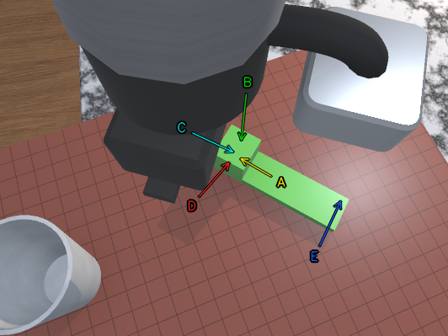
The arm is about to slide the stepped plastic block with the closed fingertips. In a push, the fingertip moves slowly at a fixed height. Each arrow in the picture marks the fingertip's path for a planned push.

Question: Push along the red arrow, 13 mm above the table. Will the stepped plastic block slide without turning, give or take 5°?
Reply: No.
